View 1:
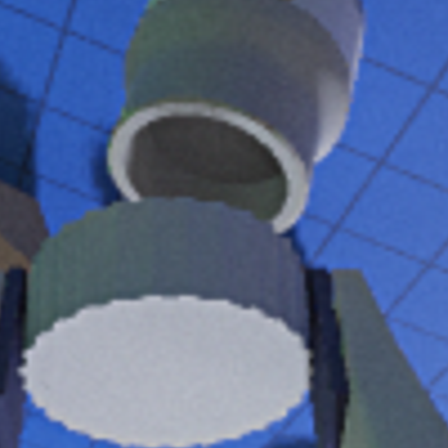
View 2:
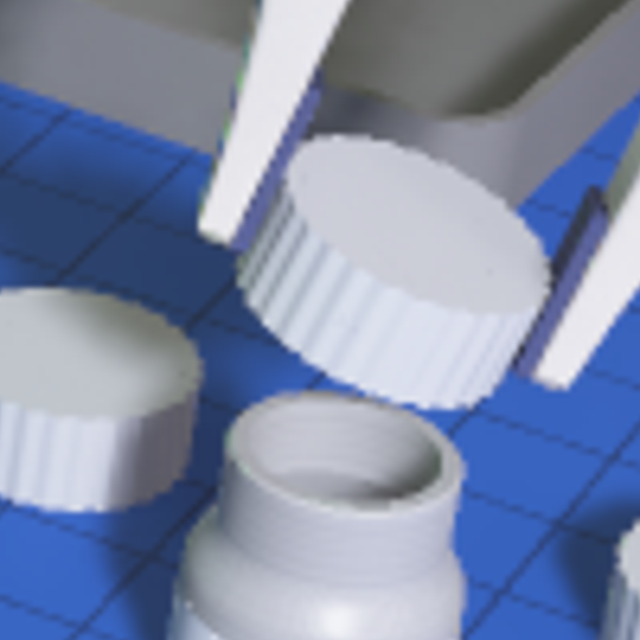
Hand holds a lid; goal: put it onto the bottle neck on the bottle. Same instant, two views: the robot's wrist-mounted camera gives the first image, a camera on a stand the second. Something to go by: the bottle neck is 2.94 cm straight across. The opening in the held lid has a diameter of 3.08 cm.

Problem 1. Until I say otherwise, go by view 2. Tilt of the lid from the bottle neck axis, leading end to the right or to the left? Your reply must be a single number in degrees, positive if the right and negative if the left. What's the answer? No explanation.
-16

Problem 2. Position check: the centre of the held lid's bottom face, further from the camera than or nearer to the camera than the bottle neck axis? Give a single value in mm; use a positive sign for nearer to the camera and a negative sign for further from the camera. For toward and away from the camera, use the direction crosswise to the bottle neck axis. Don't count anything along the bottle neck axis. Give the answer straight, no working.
+0.5

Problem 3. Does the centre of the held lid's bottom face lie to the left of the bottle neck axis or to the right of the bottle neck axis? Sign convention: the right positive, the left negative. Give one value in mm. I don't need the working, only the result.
-0.3
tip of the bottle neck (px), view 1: (205, 177)
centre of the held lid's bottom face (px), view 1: (166, 286)
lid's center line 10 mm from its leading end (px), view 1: (167, 350)
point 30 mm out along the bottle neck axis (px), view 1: (146, 349)
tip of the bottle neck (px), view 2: (346, 450)
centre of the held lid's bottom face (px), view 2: (368, 316)
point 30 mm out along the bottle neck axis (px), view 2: (384, 241)
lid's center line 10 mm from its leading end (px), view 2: (403, 252)
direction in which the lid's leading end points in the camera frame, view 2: [-0.34, 0.77, 0.54]
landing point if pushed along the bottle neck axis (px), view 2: (343, 451)
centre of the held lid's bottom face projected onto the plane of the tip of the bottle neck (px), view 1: (203, 179)
